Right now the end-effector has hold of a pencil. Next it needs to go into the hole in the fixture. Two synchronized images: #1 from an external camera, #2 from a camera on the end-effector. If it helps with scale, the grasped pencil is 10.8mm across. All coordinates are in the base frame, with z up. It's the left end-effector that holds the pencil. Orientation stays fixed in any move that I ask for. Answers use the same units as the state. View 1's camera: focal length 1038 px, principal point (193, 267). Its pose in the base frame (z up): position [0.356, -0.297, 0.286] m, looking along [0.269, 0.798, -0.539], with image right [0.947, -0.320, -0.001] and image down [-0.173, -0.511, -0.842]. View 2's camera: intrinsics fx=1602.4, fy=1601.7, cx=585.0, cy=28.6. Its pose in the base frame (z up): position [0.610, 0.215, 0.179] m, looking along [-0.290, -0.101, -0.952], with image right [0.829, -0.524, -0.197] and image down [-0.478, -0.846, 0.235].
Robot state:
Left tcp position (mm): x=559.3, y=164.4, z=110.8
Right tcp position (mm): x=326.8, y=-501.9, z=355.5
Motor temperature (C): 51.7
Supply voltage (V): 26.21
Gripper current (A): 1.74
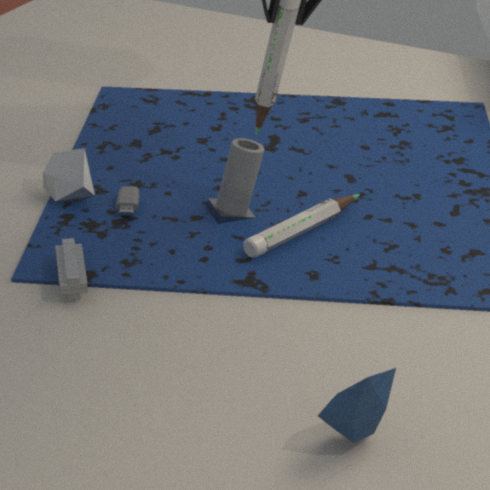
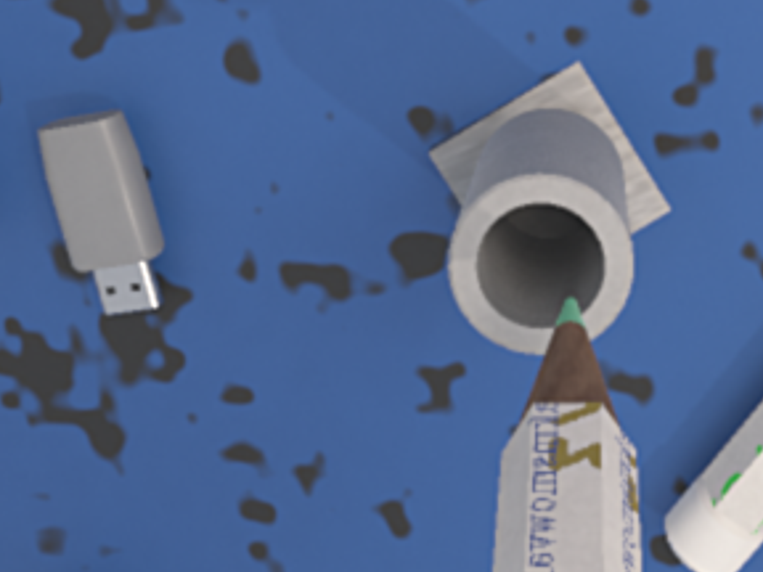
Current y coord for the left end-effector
164.4
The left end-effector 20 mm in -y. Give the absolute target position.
x=559.3, y=144.4, z=110.8
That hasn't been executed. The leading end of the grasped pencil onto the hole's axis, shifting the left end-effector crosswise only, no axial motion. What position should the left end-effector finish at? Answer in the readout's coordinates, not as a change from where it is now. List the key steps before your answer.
Now at x=559.3, y=164.4, z=110.8
Move by x=-1.7, y=2.8, z=0.4
x: 559.3 - 1.7 = 557.6
y: 164.4 + 2.8 = 167.2
z: 110.8 + 0.4 = 111.2
=> x=557.6, y=167.2, z=111.2
